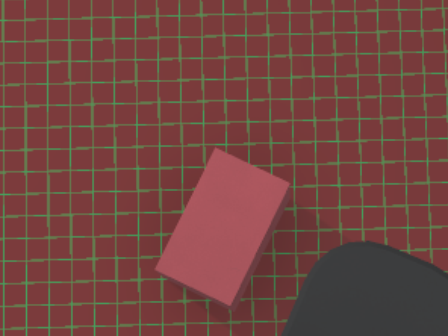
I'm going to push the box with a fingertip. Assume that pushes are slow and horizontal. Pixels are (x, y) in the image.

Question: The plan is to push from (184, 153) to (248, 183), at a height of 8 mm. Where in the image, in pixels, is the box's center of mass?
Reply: (225, 232)

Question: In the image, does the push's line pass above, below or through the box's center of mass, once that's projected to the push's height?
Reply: Above it

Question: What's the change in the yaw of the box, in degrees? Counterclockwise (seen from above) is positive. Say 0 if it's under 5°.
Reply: -16
